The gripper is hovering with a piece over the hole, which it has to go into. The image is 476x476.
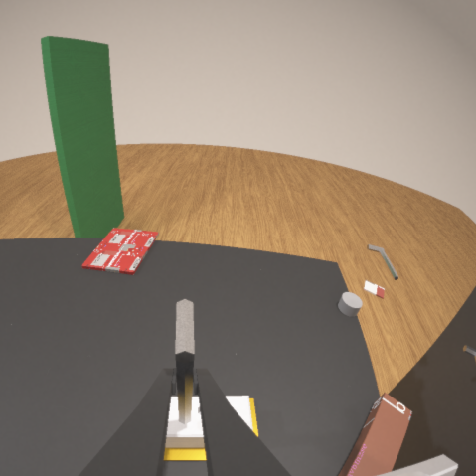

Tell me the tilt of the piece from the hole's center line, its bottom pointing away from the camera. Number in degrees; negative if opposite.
0
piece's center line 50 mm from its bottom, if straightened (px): [185, 382]

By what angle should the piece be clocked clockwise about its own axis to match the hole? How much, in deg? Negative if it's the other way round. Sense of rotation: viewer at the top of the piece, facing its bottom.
0

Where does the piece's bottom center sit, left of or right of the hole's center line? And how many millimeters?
left, 12.9 mm
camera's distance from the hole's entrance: 21.6 cm

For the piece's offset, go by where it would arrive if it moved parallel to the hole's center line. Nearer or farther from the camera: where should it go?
farther

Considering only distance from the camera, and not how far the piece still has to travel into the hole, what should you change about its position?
Move it farther from the camera
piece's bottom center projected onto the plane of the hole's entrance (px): [184, 424]
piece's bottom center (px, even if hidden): [184, 418]
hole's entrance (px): [203, 410]
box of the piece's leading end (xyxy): [179, 413, 190, 423]
